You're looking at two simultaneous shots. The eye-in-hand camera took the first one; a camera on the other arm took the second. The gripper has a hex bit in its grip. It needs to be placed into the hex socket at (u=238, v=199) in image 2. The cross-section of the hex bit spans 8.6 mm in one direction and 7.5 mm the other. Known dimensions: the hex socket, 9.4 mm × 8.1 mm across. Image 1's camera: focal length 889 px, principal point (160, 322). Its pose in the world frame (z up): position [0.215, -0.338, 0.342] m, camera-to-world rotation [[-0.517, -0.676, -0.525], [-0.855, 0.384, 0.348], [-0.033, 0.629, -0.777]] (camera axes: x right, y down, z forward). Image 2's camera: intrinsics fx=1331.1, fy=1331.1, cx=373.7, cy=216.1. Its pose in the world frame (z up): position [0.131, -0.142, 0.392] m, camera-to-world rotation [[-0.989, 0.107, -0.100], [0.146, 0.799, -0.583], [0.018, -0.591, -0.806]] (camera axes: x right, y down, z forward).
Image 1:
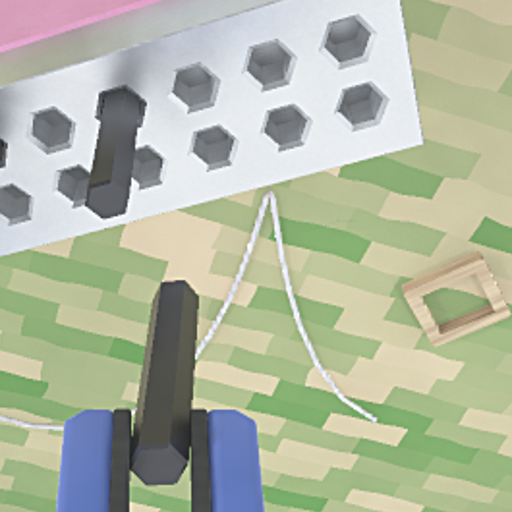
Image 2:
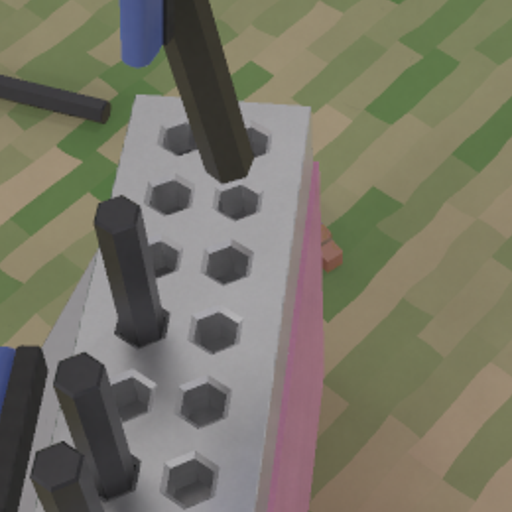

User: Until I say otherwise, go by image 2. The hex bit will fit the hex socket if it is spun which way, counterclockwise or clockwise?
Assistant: counterclockwise
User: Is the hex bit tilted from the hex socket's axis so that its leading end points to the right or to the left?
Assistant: Right
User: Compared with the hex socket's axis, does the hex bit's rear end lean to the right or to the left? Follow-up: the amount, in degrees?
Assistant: Left, 7 degrees
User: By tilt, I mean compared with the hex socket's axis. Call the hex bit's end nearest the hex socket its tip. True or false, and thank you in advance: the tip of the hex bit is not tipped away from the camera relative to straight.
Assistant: True
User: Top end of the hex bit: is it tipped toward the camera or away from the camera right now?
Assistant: away
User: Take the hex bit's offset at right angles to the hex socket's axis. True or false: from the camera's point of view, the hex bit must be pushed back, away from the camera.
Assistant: True
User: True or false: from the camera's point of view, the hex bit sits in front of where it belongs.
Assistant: True
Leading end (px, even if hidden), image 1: (175, 297)
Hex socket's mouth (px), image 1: (285, 128)
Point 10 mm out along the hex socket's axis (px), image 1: (289, 150)
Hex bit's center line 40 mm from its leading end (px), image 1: (160, 436)
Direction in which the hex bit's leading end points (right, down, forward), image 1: [0.07, -0.53, 0.85]
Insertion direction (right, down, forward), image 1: [0.03, -0.63, 0.78]
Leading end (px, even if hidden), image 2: (230, 166)
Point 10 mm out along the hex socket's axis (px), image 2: (234, 169)
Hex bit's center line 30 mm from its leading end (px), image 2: (192, 44)
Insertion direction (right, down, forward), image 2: [-0.02, 0.59, 0.81]
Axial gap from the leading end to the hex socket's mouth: 42.9 mm
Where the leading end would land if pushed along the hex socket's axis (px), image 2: (245, 301)
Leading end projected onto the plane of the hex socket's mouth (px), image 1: (179, 178)
